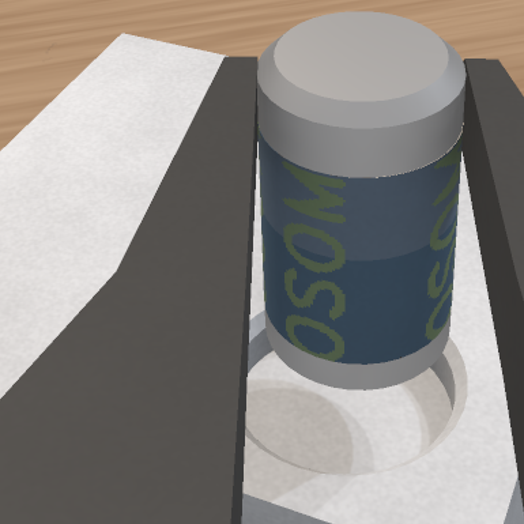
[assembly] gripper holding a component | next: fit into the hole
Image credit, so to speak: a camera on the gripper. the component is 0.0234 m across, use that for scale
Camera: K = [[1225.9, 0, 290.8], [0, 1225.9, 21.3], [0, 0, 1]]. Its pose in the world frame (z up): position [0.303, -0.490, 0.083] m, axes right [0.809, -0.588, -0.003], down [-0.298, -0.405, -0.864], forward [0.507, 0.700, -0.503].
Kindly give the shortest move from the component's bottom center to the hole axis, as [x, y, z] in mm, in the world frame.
[-2.5, -0.6, 0.0]
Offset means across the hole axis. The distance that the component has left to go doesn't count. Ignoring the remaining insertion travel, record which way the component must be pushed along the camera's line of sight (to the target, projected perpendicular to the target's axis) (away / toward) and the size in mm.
Toward, 2.1 mm
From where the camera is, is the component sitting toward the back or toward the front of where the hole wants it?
back
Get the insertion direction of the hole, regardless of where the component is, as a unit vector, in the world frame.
[0.00, 0.00, -1.00]
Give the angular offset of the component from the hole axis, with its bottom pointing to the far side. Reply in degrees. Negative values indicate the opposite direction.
-0.5
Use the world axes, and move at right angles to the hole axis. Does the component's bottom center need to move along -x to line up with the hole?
Yes
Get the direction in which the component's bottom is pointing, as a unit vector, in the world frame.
[0.01, -0.02, -1.00]
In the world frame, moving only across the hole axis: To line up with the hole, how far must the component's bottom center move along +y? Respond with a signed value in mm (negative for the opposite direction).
-0.6
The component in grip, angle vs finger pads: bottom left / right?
Right
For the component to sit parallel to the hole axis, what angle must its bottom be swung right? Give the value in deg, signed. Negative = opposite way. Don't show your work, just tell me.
-0.8
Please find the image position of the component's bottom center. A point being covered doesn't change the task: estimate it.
(357, 332)
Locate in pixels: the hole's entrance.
(344, 374)
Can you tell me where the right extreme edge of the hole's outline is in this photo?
(455, 379)
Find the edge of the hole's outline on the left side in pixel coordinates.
(233, 369)
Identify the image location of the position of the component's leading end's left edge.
(281, 330)
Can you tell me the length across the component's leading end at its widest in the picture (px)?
151
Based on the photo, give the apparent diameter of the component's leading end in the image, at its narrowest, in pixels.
107
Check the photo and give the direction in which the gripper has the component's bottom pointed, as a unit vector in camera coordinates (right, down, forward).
[0.02, 0.87, 0.49]
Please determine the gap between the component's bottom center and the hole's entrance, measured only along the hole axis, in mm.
5.4
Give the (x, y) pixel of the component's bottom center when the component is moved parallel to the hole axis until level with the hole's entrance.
(356, 363)
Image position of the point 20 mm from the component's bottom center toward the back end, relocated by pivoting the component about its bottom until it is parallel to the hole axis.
(361, 209)
